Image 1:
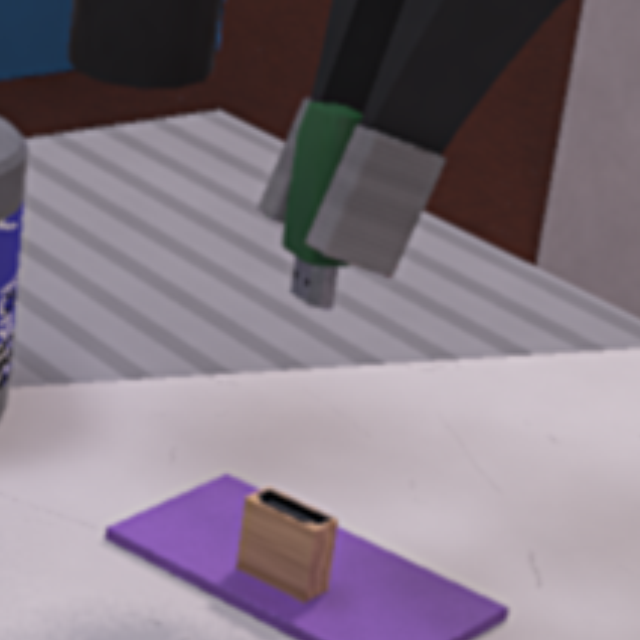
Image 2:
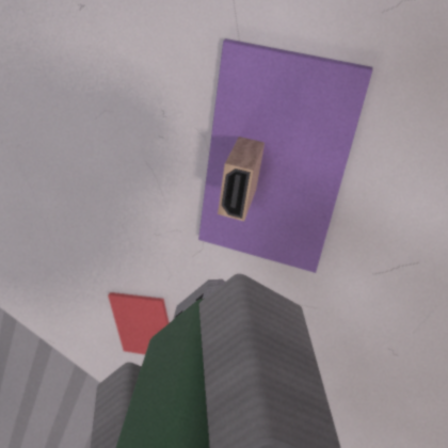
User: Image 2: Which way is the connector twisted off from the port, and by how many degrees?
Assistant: Clockwise, 34.5°
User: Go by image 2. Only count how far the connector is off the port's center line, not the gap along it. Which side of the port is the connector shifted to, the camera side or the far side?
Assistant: The camera side, 5.3 mm.
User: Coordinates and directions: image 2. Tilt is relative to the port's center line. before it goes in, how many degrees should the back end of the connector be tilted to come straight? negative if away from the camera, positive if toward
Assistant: -6.5°
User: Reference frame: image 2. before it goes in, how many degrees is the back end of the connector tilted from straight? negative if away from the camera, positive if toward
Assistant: +6.5°
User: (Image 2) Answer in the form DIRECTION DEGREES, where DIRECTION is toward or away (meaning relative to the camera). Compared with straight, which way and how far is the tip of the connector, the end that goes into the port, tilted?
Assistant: away 6.5
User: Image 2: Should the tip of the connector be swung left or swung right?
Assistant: It should be swung right.
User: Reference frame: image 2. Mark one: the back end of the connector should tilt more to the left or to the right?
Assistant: left
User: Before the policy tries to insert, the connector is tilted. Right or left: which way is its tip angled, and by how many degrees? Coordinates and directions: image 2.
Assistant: Left, 7.0 degrees
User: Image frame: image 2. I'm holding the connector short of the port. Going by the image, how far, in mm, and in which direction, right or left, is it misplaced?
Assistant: 2.3 mm, right
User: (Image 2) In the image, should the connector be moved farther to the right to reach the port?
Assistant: No
